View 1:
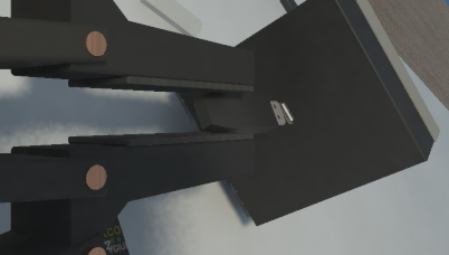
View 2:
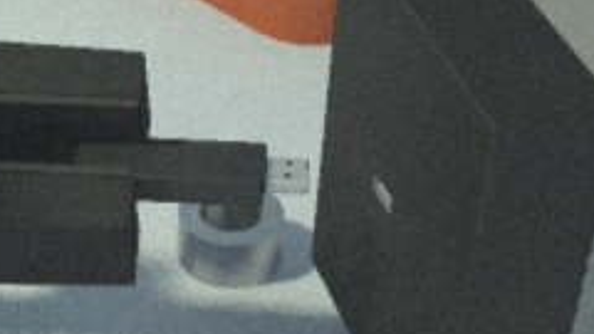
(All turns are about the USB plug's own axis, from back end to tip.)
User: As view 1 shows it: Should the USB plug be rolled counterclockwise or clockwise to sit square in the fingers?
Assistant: Clockwise

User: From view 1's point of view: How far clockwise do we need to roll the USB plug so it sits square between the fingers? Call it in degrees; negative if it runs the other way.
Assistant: +24

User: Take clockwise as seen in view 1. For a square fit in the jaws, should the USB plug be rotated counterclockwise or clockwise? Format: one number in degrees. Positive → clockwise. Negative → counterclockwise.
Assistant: +24

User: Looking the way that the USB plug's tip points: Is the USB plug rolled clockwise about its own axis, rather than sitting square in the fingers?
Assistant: No
